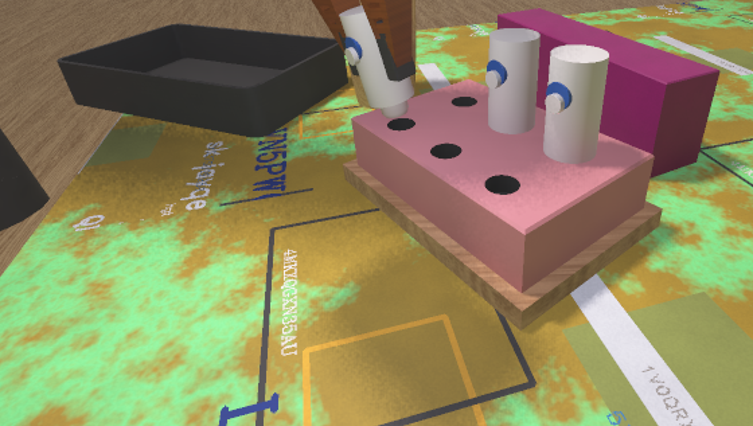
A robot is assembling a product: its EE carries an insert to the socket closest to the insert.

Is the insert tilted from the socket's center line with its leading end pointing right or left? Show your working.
Leading end at (396, 113)
30 mm back along its center line: (374, 43)
If it were straight, that would be at (389, 42)
The difference has a component of 15.7 px left
At about 2.63 px/mm, that's 15.7 / 2.63 = 6.0 mm
Its tail end leans asin(6.0 / 30) = 12° that way, so its leading end points right
Answer: Right
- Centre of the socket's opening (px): (401, 124)
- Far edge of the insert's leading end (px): (396, 109)
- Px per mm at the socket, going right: 2.4
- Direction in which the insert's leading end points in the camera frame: [0.23, 0.87, 0.44]
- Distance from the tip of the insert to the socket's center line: 3.3 mm
